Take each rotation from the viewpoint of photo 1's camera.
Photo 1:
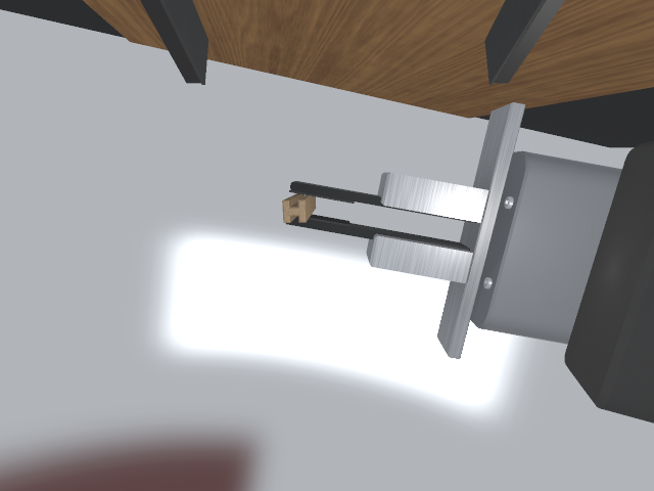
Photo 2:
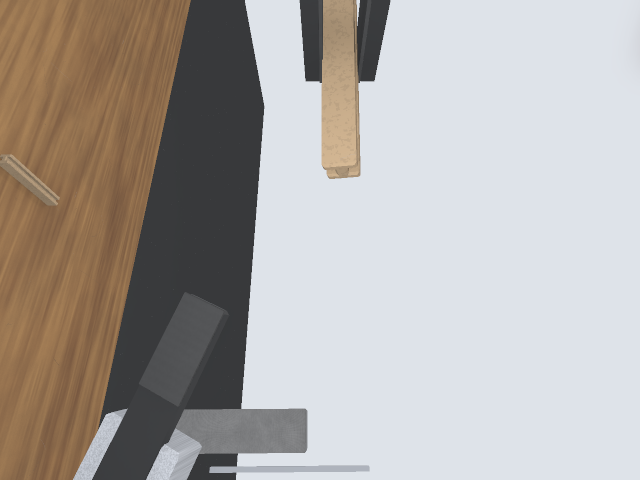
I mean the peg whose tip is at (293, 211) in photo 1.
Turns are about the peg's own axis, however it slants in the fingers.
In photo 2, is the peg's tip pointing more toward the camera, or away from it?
toward

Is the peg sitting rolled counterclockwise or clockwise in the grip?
counterclockwise

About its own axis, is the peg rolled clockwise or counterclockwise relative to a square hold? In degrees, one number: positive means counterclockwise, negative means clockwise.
12.0
